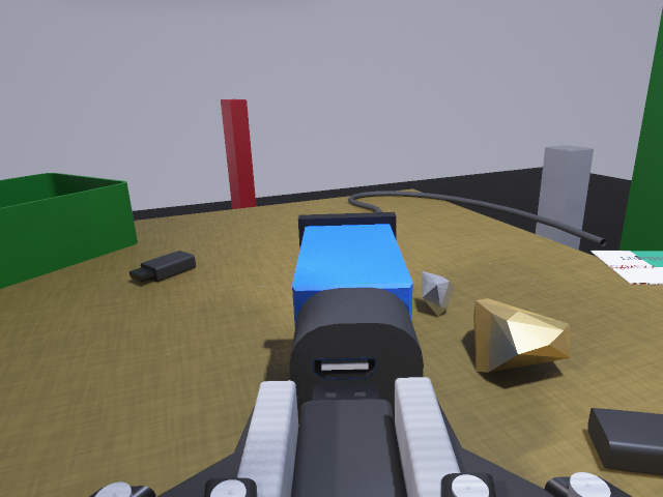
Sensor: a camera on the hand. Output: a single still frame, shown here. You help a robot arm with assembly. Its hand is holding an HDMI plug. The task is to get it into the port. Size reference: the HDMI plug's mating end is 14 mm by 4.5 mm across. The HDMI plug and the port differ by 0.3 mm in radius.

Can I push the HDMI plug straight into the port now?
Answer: Yes. It's lined up and straight, so push it straight in.
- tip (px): (345, 391)
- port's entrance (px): (344, 369)
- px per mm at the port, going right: 4.2
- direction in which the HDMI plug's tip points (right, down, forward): [0.01, -0.33, 0.94]
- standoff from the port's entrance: 0.0082 m
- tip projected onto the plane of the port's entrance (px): (344, 369)
